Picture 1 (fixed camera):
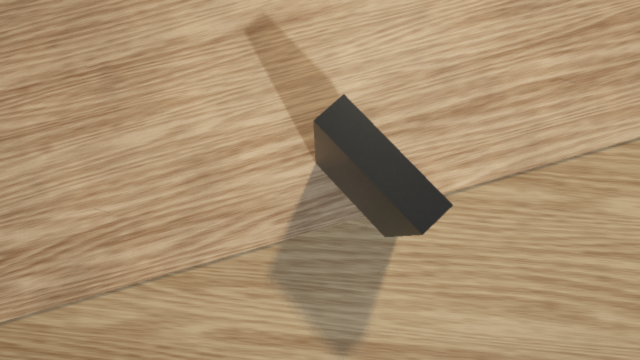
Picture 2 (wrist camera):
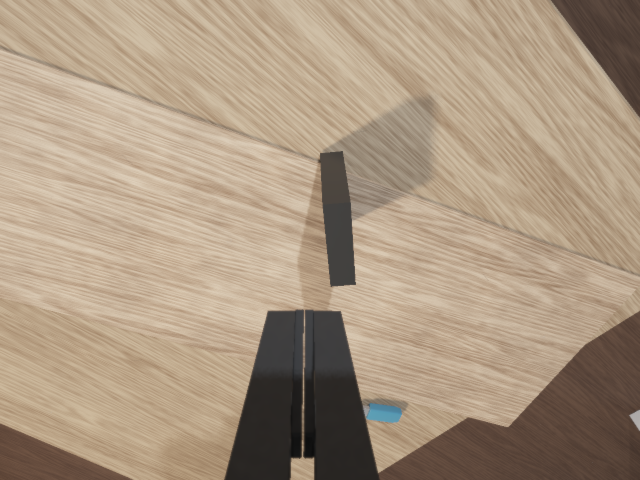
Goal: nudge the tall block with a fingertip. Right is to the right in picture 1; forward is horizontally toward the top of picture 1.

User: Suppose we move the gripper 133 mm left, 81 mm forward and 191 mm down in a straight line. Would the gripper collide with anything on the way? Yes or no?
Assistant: No
